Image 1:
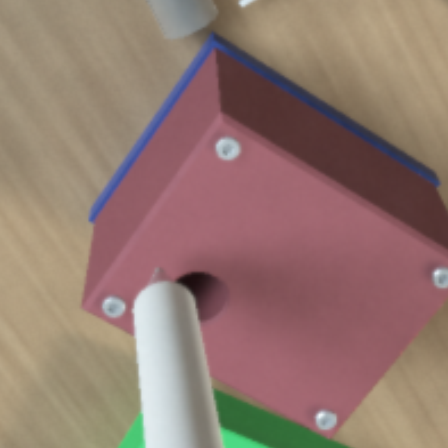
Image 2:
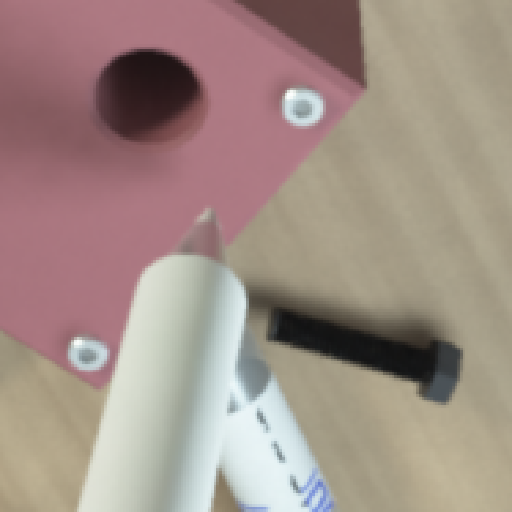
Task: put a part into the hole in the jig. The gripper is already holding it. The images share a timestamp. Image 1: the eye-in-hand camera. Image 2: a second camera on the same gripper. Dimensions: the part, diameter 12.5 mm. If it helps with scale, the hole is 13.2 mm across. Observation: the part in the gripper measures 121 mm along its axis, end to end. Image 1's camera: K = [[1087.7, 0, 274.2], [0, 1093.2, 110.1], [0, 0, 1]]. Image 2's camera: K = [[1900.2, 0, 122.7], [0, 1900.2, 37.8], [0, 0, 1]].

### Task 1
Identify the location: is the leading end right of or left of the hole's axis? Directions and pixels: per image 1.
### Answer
Left

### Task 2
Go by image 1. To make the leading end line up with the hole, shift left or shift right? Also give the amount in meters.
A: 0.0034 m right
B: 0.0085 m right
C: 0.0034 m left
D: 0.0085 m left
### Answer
B

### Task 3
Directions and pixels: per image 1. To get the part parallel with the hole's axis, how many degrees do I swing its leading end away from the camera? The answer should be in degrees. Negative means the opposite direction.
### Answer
-3

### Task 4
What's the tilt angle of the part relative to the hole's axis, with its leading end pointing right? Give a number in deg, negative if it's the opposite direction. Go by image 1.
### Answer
-5

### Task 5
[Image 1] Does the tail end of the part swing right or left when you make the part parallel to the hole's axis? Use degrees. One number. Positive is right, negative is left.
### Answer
-5

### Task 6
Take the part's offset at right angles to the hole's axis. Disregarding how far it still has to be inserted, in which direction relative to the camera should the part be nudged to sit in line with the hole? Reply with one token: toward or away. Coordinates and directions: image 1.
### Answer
away

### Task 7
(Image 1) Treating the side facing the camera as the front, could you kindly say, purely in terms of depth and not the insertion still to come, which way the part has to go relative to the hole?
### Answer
Toward the back
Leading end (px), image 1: (158, 269)
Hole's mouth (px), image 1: (197, 299)
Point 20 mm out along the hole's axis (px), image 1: (198, 350)
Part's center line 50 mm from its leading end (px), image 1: (178, 403)
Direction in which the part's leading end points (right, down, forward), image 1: [-0.17, -0.32, 0.93]
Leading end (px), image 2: (210, 212)
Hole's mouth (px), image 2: (147, 100)
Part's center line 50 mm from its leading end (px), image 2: (146, 501)
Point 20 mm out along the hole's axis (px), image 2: (135, 186)
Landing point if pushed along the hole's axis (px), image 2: (212, 185)
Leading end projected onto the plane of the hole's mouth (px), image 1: (159, 255)

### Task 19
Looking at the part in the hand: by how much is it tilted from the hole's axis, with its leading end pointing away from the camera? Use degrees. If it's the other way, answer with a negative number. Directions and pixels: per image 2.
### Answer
-3

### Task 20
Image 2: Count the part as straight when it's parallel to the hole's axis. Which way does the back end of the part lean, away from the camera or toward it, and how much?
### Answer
Away from the camera, 3 degrees.
